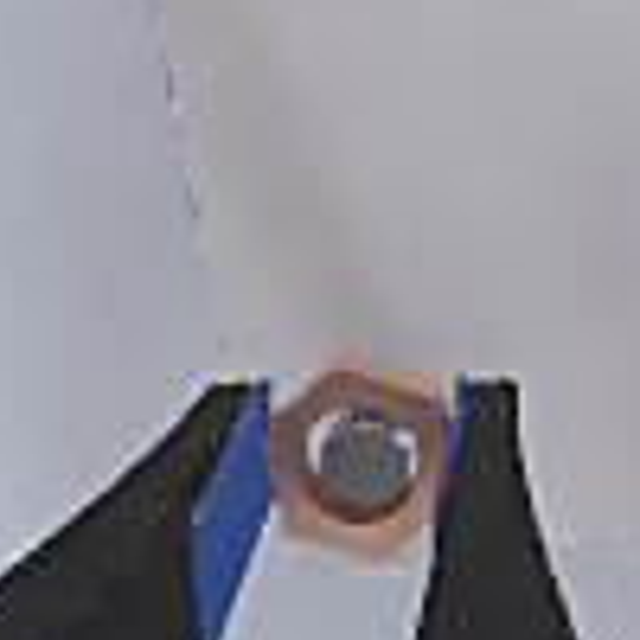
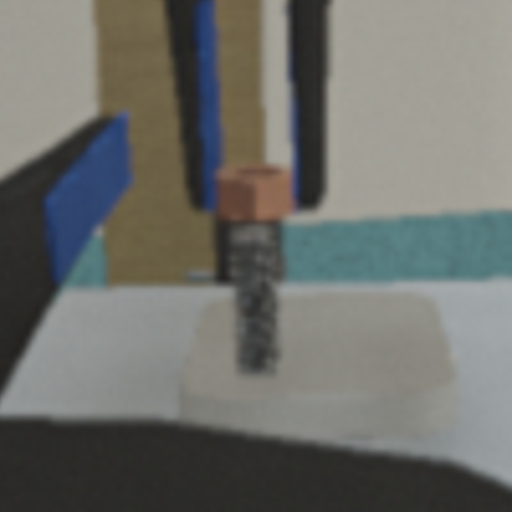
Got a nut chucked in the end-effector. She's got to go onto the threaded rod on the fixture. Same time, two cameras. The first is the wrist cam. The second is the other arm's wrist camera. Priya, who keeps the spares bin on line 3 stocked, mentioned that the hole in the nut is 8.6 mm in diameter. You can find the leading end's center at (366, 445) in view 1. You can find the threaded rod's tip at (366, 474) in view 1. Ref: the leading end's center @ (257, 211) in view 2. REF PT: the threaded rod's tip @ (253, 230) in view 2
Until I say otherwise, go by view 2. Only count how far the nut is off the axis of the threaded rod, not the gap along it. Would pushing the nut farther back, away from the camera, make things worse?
Yes

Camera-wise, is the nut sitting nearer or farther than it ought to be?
farther

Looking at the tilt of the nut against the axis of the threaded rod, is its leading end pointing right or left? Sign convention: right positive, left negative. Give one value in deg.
0.4
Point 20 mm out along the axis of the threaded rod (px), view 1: (342, 533)
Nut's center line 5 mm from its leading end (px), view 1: (360, 460)
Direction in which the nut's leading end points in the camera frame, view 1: [-0.01, -0.22, 0.97]
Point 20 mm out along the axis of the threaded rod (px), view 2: (249, 111)
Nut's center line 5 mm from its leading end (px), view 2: (256, 182)
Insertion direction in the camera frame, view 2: [0.00, 0.99, 0.16]
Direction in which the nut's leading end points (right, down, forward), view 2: [0.01, 0.98, 0.19]
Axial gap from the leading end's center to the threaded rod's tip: 3 mm
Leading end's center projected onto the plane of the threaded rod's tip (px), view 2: (258, 227)
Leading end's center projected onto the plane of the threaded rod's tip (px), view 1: (369, 439)

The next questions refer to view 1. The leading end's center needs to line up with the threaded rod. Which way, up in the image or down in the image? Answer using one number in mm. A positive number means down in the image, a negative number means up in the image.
3

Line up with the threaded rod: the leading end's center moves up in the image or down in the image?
Down
